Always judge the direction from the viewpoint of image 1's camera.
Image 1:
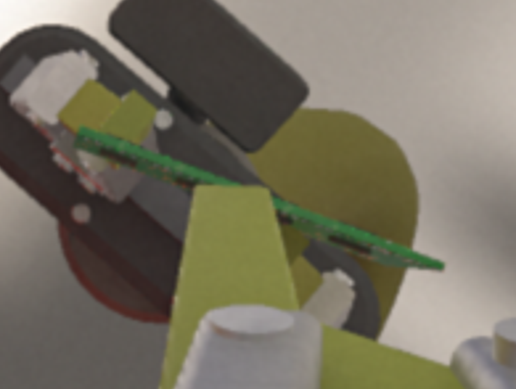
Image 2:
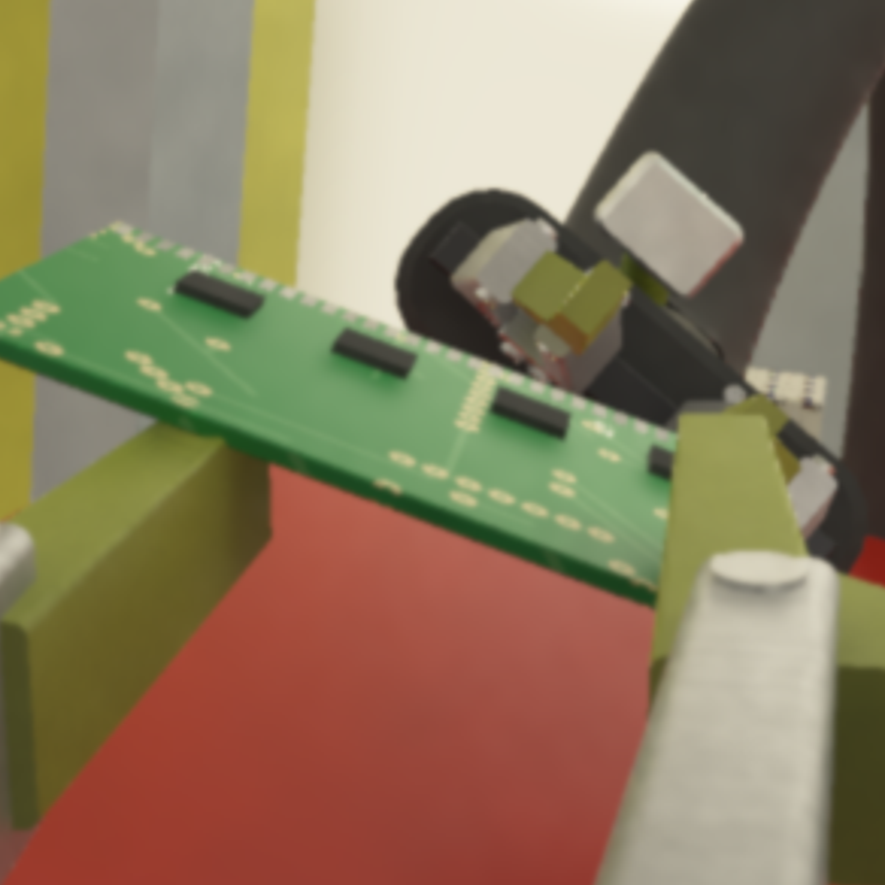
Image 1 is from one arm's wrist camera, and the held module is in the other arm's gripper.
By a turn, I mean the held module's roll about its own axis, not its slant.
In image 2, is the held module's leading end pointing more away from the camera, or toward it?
away
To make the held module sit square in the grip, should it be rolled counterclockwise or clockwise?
clockwise
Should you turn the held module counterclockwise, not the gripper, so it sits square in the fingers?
no
